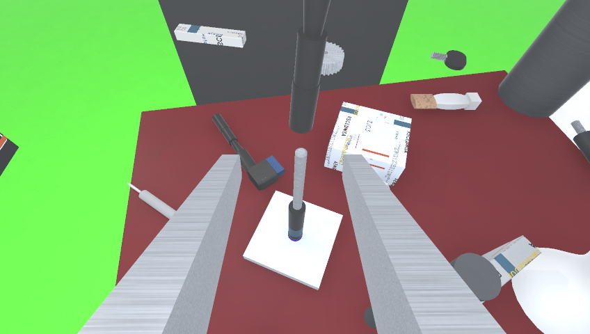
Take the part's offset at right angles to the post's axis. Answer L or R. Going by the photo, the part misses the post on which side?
L
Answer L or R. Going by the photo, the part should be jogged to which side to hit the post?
R
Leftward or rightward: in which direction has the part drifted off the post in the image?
Leftward
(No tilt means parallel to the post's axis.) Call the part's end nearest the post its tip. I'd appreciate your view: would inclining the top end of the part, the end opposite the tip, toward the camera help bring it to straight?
Yes
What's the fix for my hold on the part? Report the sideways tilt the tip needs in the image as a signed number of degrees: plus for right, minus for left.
3°
